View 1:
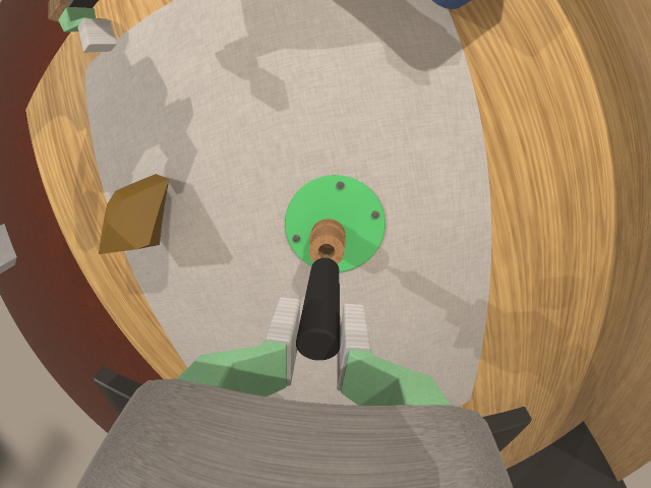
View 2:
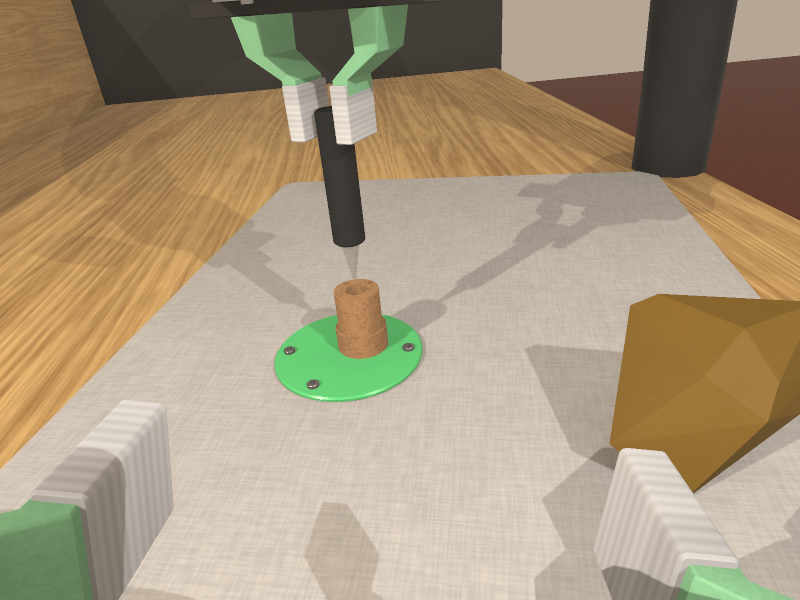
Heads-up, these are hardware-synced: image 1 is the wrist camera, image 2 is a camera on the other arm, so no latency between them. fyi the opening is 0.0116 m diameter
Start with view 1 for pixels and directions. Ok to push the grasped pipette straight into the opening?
Yes. It's lined up and straight, so push it straight in.
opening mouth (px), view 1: (326, 251)
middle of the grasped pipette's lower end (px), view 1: (326, 255)
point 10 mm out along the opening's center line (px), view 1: (326, 257)
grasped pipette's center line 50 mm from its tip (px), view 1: (322, 295)
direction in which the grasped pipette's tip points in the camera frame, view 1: [0.04, -0.35, 0.94]
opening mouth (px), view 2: (356, 289)
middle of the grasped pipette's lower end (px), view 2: (354, 278)
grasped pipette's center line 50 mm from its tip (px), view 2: (342, 186)
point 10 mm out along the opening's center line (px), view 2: (353, 272)
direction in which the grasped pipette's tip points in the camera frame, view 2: [0.08, 0.86, 0.50]
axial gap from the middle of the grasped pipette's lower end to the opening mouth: 6.5 mm
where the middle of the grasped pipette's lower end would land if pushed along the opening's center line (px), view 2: (356, 289)
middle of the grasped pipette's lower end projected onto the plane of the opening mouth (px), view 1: (326, 251)
